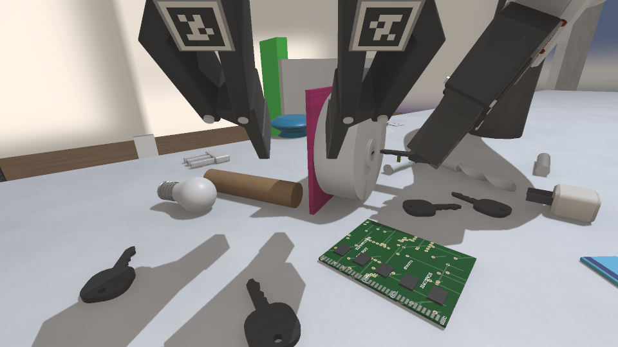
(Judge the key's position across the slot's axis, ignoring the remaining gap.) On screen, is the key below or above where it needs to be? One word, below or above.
above
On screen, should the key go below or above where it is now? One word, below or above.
below
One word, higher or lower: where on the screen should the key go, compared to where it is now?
lower
